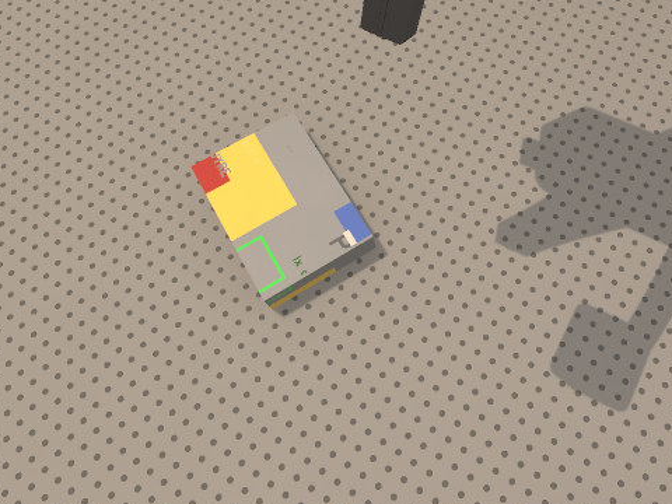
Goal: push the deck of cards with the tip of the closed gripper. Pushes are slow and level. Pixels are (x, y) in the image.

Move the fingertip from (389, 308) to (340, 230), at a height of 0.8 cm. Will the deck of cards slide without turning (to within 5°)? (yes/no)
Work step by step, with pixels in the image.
In the image, it goes mostly up.
The center of mass is at (283, 206).
The push's line passes right of the center of mass.
Pushing up, right of the center of mass, turns it counterclockwise.
Answer: no
